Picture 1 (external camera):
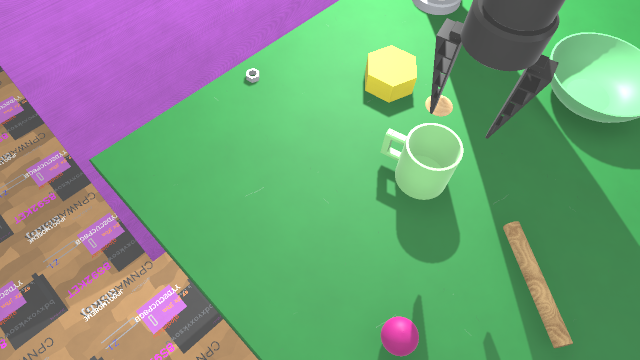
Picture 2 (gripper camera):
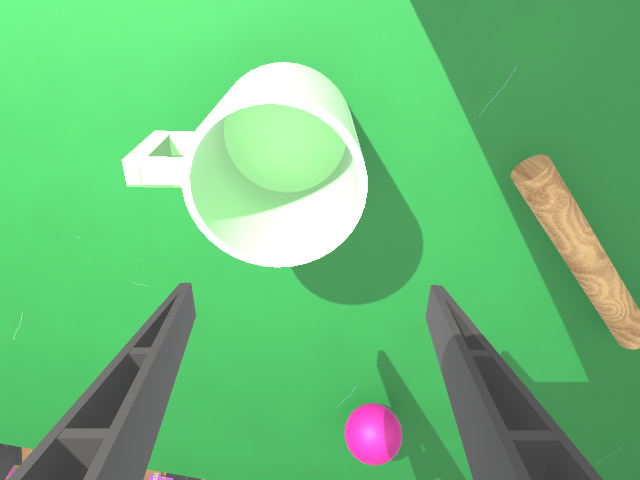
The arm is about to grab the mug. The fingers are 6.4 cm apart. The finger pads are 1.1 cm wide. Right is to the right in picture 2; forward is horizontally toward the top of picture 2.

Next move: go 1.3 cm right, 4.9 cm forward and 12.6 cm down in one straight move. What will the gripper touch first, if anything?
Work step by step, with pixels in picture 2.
Path of the gripper's tip: [311, 300] to [340, 51]
Height above the table: 14.3 cm to 1.7 cm
After 7.9 cm, a finger hits the mug at [232, 112].
Answer: The mug
